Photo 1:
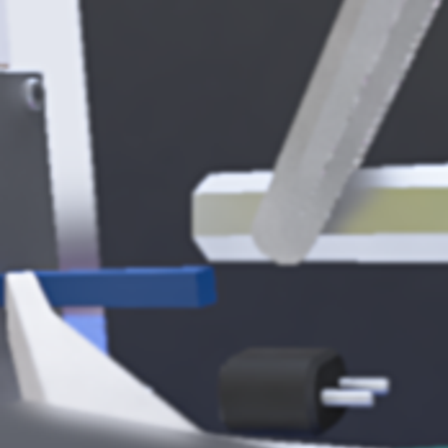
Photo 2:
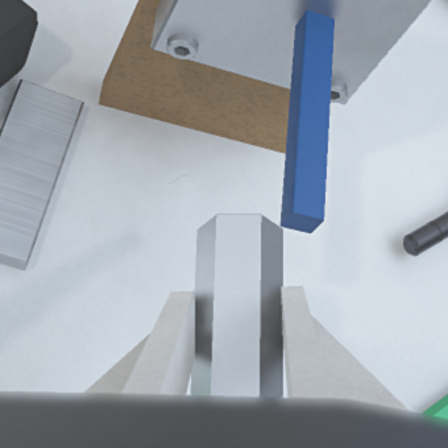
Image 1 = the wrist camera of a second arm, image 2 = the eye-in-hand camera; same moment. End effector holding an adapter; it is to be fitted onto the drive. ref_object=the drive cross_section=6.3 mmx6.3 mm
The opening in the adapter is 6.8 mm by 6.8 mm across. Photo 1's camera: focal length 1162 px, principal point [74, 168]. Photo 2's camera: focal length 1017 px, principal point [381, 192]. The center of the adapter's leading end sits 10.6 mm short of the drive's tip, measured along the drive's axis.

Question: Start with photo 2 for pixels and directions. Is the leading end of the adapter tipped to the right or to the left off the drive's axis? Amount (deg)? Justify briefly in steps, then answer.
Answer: Leading end at [240, 227]
20 mm back along its center line: [237, 349]
If it were straight, that would be at [228, 346]
The difference has a component of 9.0 px to the right
At about 6.69 px/mm, that's 9.0 / 6.69 = 1.3 mm
Its back end leans asin(1.3 / 20) = 4° that way, so its leading end points to the left
=> Left, 4°

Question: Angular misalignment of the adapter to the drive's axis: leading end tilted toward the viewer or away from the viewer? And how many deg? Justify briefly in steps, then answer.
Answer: Leading end at [240, 227]
20 mm back along its center line: [237, 349]
If it were straight, that would be at [228, 346]
The difference has a component of 2.8 px away from the viewer
At about 2.33 px/mm, that's 2.8 / 2.33 = 1.2 mm
Its back end leans asin(1.2 / 20) = 3° that way, so its leading end points toward the viewer
=> Toward, 3°

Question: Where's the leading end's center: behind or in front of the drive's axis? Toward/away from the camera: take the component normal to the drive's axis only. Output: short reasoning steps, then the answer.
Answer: Photo 2: leading end at [240, 227], drive at [301, 223]
Photo 1: leading end at [208, 217], drive at [206, 287]
Let g be the gap along the axis, d the offset away from photo 2's camera, and s the offset to the right in photo 2
s ≈ -10.3 mm
In photo 2 it looks 1.3 mm out along the axis: 0.89 g + 0.46 d + 0.01 s = 1.3
In photo 1 it looks -11.2 mm across the axis (down is positive): 0.9 d - 0.44 s = -11.2
Solving: g = 10.6 mm, d = -17.5 mm
=> In front

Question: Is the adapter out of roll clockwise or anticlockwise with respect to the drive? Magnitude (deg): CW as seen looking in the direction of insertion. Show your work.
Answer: Across its leading end, its midline runs from [199, 227] to [280, 227]
Matched to the drive, that would run from [201, 221] to [278, 233]
So it's rolled about 22° anticlockwise
=> Anticlockwise, 22°

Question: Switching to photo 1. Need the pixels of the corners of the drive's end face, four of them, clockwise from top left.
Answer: [195, 271], [213, 267], [216, 302], [198, 307]

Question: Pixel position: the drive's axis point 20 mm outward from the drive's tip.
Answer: [310, 285]

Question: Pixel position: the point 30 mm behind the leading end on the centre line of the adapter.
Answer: [394, 214]

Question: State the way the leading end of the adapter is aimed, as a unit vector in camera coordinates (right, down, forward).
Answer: [-0.85, 0.04, 0.53]

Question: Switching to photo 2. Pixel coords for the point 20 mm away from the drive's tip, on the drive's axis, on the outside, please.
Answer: [295, 326]

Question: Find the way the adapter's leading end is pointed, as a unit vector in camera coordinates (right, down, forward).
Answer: [-0.04, -0.90, 0.43]

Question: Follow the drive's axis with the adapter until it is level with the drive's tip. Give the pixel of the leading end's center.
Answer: [246, 170]

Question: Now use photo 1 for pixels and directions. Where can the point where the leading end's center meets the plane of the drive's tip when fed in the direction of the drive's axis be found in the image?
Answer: [152, 220]

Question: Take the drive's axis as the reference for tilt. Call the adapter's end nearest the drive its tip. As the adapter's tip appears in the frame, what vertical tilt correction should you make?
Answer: Tip tilted down

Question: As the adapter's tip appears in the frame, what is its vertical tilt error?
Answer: Tip tilted up
